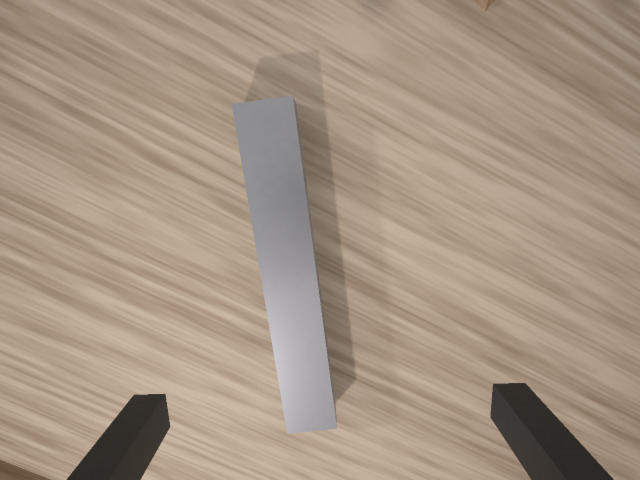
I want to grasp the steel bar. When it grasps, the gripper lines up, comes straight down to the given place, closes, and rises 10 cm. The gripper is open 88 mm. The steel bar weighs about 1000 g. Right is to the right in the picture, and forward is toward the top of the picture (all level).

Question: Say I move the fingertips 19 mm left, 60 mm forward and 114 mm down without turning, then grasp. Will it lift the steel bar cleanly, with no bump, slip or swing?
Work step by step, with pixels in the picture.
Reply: Open fingertips: (211, 172) and (371, 166)
Their height above the table: 7 mm
Way in: clear.
The fingers overlap it by 16 mm from their tips.
Width at the pads: 30 mm
Once gripped, the pads press on it head-on.
Weight: about 1000 g
Center of mass: (291, 276), 61 mm horizontally from the middle of where it's gripped
That's more twist than the pads can resist.
Answer: No
